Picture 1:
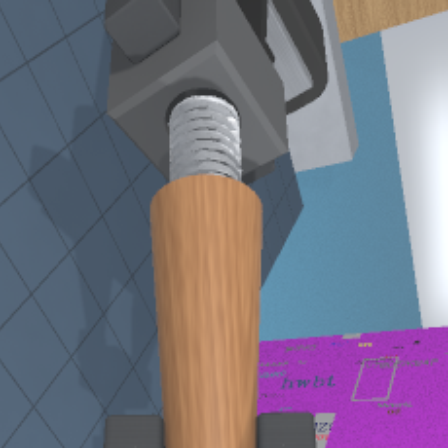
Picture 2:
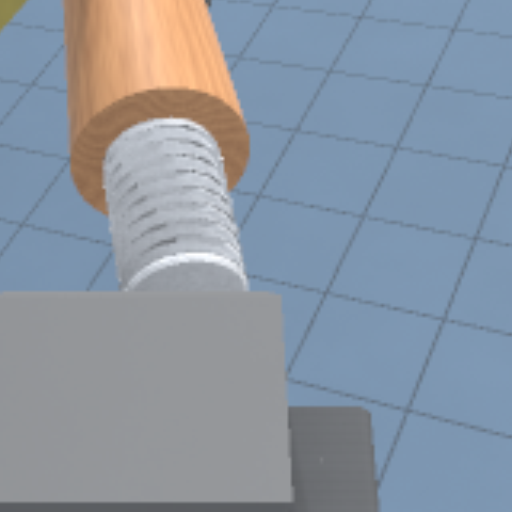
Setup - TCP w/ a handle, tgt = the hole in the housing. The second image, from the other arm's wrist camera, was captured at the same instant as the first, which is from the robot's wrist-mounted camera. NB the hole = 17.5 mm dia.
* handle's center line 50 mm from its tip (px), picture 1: (208, 330)
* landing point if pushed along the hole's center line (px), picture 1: (204, 107)
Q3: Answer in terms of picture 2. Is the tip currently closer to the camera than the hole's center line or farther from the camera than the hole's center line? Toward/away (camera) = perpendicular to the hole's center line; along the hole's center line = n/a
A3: closer
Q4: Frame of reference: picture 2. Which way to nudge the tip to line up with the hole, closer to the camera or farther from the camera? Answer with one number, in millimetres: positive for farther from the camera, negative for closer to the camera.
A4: 2.5
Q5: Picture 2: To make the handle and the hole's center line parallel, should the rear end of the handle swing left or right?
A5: right
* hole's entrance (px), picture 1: (202, 123)
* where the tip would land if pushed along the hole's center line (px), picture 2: (186, 332)
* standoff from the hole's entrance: 4.4 mm
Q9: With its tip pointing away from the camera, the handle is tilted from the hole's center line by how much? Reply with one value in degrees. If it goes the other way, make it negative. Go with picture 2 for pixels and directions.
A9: -4
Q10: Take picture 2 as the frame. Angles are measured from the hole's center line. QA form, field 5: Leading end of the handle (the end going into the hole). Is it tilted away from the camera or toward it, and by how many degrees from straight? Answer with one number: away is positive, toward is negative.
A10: -4°
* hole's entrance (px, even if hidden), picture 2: (160, 343)
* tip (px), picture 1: (204, 121)
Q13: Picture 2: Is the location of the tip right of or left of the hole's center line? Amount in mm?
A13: right, 3.1 mm
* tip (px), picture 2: (186, 300)
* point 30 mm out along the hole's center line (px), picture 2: (160, 148)
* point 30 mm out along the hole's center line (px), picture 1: (203, 224)
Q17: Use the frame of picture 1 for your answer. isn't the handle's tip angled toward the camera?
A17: yes
